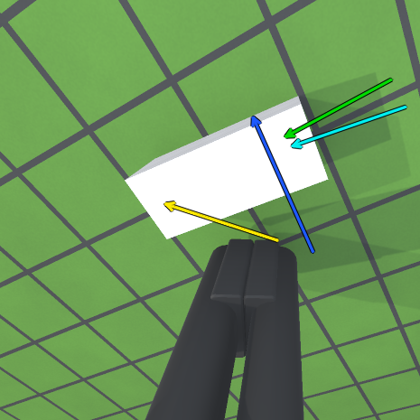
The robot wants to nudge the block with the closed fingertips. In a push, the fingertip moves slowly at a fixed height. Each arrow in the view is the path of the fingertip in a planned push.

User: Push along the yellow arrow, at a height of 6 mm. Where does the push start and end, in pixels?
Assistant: From (277, 240) to (166, 204)

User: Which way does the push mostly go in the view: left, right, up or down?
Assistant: left

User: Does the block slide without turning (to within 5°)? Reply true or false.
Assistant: false
